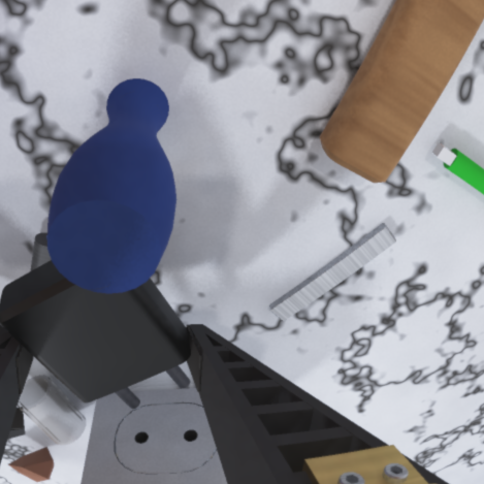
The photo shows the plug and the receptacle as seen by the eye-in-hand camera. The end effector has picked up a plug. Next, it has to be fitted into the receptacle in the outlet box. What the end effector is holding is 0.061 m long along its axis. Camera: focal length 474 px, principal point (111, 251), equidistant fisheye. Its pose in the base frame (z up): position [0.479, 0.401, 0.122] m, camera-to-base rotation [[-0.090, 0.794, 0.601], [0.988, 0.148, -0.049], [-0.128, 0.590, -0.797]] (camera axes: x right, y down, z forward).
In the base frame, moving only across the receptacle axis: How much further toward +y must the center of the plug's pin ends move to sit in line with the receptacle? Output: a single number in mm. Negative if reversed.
-1.9

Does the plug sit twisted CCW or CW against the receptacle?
It sits twisted 9° CCW.

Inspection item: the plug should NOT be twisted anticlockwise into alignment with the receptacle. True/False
True

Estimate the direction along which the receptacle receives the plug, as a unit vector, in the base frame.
[0.95, 0.32, 0.00]

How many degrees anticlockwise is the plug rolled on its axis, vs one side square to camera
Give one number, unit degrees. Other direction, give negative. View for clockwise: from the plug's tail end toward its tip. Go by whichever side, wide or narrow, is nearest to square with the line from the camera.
-26

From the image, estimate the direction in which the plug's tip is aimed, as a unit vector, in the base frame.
[0.80, 0.60, -0.04]

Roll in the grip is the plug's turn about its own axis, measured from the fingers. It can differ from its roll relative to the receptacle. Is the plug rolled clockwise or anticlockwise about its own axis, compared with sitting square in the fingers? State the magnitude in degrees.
anticlockwise, 1 degree

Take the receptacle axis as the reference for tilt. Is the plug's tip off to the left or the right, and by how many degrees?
The right, 19°

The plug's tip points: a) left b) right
b

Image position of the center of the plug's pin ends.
(159, 394)

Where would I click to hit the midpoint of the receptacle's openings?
(165, 436)

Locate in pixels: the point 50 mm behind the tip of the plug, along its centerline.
(75, 300)

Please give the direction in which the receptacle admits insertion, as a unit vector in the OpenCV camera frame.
[0.23, 0.80, 0.56]

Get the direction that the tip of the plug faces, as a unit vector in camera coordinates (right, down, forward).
[0.53, 0.70, 0.49]

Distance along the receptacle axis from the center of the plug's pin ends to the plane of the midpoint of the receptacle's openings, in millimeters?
27.6 mm

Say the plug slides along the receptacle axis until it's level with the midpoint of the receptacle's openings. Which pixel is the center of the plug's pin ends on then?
(171, 436)

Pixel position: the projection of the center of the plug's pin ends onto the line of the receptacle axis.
(154, 394)
